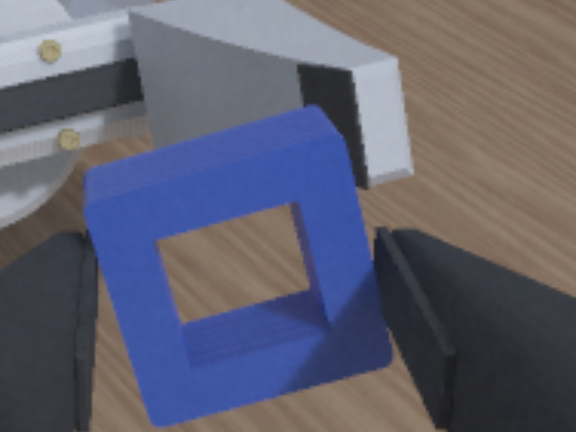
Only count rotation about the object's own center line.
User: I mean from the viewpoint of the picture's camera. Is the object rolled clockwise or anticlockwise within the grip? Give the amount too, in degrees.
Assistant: anticlockwise, 15 degrees

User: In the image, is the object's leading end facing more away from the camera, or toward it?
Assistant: away

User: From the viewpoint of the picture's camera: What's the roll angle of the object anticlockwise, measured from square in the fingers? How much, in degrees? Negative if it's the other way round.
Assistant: 15
